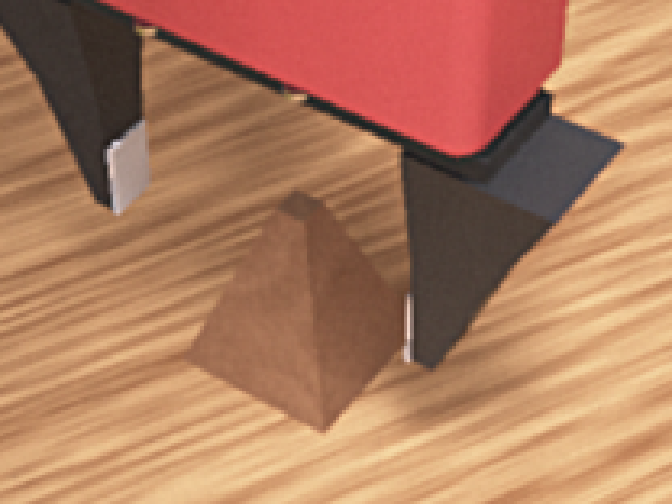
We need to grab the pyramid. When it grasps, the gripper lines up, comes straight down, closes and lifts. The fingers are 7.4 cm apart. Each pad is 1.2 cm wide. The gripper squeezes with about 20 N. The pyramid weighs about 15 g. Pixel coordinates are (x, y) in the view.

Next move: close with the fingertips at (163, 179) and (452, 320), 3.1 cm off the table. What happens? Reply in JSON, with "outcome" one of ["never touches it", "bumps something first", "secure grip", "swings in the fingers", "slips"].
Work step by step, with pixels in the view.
Way in: clear.
The fingers overlap it by 1.0 cm from their tips.
Width at the pads: 1.4 cm
Once gripped, the pads press on it about 20° from head-on.
Weight: about 15 g
Center of mass: (301, 303), 0.1 cm horizontally from the middle of where it's gripped
The pads can hold that.
Answer: {"outcome": "secure grip"}
